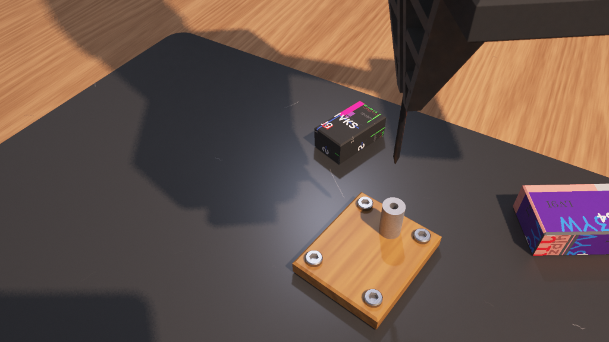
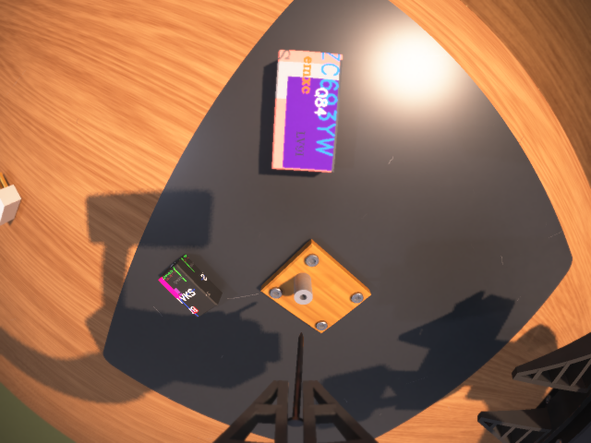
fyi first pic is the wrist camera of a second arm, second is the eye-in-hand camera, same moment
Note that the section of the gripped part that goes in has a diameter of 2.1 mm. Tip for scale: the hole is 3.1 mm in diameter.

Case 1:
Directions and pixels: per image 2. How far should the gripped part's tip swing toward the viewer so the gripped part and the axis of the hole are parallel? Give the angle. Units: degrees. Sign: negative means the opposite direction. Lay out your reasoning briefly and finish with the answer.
If it were straight, the gripped part would be seen about 44° from end-on
It's seen about 43° from end-on
Its back end leans 44 - 43 = 1° toward the viewer, so its tip points away from the viewer
Final answer: +1
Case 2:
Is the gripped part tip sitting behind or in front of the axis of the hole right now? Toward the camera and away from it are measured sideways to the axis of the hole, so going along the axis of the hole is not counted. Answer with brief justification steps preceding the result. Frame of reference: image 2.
Image 2: tip at (301, 332), hole at (303, 297)
Image 1: tip at (395, 163), hole at (394, 206)
Let g be the gap along the axis, d the offset away from image 2's camera, and s the offset to the right in image 2
s ≈ -1.2 mm
In image 2 it looks 13.3 mm out along the axis: 0.6 g + 0.8 d + 0.01 s = 13.3
In image 1 it looks 13.4 mm out along the axis: 0.65 g - 0.28 d - 0.71 s = 13.4
Solving: g = 20.0 mm, d = 1.6 mm
Final answer: Behind
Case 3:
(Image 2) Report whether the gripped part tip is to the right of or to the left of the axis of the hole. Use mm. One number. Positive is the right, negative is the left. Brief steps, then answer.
Tip at (301, 332), hole at (303, 297)
Gap along the axis ≈ 20.0 mm
Pushed straight in, it lands at (300, 300)
Its miss has a component of 2.8 px to the left
Scale that way ≈ 2.32 px/mm
Offset = 2.8 / 2.32 = 1.2 mm
Final answer: -1.2
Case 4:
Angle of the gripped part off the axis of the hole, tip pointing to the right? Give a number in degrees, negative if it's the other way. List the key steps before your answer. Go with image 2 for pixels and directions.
Tip at (301, 332)
30 mm back along its center line: (297, 399)
If it were straight, that would be at (303, 400)
The difference has a component of 6.0 px to the left
At about 3.48 px/mm, that's 6.0 / 3.48 = 1.7 mm
Its back end leans asin(1.7 / 30) = 3° that way, so its tip points to the right
Final answer: +3
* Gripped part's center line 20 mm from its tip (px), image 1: (403, 113)
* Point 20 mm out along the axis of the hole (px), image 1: (401, 166)
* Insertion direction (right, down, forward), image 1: [0.02, 0.70, 0.72]
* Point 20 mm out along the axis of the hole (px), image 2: (304, 329)
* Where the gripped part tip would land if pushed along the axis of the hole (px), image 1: (388, 203)
